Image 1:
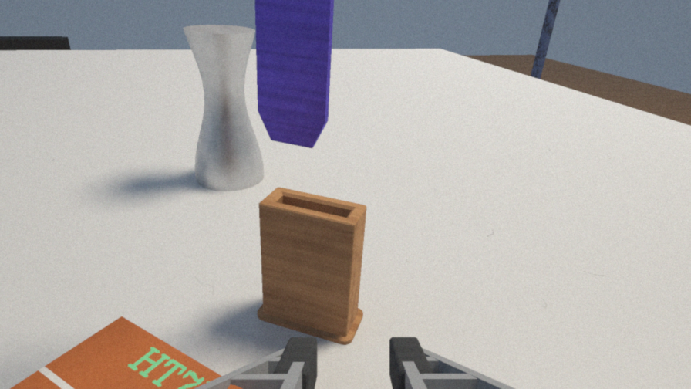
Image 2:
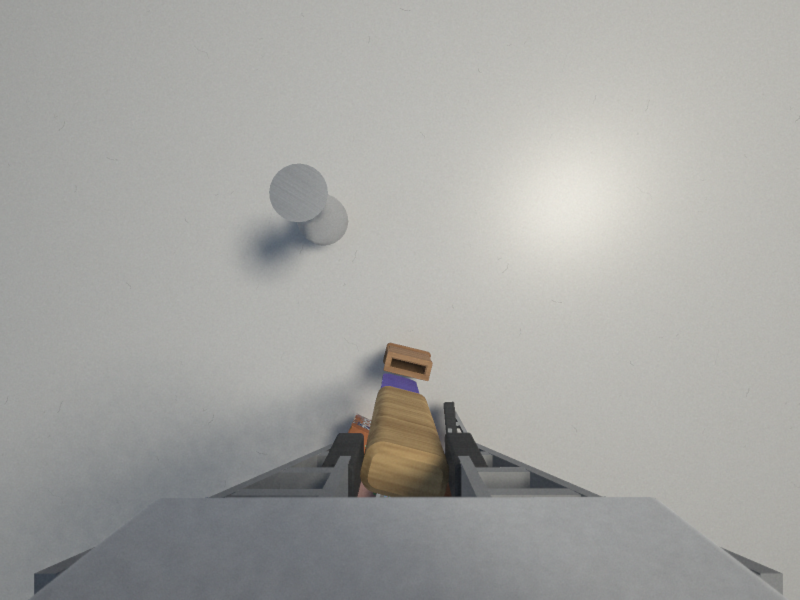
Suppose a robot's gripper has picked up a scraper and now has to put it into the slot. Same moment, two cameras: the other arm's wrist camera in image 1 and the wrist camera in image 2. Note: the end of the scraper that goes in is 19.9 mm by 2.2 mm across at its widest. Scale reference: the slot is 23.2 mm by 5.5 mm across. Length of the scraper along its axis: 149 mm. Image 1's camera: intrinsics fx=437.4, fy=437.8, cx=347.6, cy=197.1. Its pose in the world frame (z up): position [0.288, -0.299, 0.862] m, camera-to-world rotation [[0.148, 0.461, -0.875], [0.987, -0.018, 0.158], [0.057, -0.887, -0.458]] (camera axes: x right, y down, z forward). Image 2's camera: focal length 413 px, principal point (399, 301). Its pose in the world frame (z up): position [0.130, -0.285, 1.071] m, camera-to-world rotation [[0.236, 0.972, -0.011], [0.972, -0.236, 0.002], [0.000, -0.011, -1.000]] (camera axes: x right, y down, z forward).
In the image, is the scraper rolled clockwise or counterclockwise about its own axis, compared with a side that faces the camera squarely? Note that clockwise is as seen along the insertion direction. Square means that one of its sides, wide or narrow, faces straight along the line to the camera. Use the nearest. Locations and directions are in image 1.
Clockwise
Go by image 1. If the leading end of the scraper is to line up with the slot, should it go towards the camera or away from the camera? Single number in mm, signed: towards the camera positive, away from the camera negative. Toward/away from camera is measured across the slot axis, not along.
-2.4
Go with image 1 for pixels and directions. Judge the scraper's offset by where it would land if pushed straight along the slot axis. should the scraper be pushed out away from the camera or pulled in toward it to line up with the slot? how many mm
pushed out away from the camera, 2.4 mm
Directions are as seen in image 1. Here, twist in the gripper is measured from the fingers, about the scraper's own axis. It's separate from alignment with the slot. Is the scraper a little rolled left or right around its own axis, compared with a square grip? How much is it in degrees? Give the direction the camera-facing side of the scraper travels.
15° left
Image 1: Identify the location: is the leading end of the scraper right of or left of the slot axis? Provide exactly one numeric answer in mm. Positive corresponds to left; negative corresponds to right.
+6.3
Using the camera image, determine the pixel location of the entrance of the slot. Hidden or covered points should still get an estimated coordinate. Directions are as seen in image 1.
(313, 204)
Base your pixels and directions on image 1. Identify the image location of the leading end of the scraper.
(292, 143)
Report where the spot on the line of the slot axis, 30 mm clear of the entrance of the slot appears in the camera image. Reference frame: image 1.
(315, 107)
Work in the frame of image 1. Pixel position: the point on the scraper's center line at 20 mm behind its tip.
(292, 70)
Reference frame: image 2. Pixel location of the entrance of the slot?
(408, 366)
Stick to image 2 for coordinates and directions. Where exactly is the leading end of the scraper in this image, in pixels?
(399, 377)
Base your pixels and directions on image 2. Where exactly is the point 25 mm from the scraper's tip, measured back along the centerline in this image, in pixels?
(399, 384)
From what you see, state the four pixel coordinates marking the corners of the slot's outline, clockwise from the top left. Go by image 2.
(392, 358), (426, 366), (424, 374), (390, 366)
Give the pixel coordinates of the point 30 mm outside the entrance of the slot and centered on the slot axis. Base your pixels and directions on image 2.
(409, 374)
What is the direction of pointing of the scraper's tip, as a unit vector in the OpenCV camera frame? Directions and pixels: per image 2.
[-0.01, 0.02, 1.00]
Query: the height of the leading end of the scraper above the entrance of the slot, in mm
20.2
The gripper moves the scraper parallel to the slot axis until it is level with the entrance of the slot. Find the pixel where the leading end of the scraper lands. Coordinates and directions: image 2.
(399, 371)
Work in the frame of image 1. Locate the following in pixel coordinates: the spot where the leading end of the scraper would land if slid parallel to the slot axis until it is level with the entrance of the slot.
(292, 207)
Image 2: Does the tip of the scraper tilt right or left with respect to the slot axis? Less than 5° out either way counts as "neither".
neither
